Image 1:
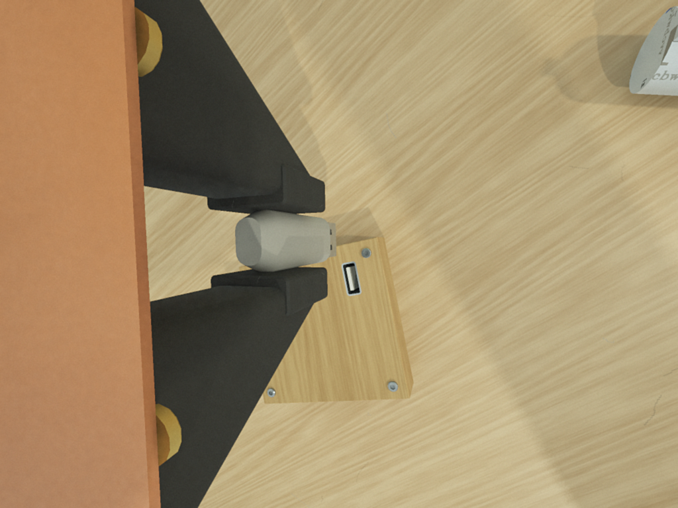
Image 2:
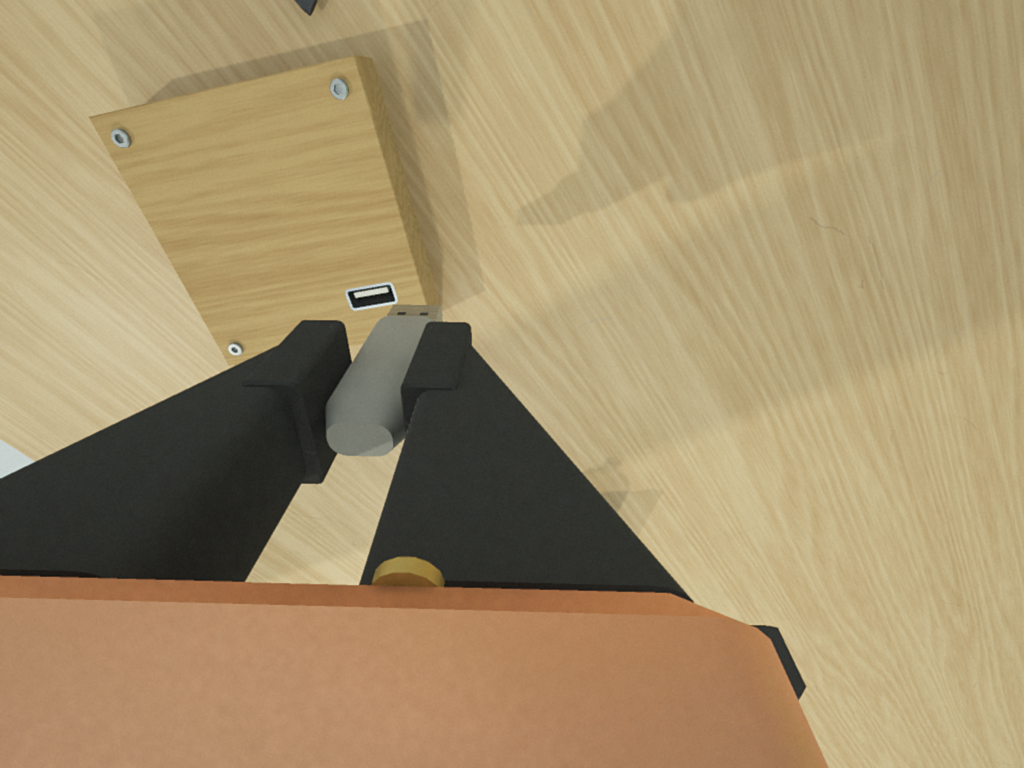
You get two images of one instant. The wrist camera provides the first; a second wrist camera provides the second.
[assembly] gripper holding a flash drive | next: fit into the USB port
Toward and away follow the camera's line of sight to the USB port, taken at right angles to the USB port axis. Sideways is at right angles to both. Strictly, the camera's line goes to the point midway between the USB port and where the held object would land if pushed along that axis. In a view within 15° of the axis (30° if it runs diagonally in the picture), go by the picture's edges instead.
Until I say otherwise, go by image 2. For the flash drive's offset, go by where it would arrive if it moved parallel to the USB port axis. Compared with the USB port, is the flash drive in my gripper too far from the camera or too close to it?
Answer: It's too close to the camera.

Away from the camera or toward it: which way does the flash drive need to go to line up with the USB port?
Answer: away

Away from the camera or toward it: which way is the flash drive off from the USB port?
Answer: toward

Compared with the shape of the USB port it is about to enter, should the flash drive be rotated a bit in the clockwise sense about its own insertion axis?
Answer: No

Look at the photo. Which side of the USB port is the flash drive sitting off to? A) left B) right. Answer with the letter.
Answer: B

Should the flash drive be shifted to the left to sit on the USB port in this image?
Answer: Yes

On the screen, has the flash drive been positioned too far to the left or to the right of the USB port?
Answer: It has been positioned too far to the right.
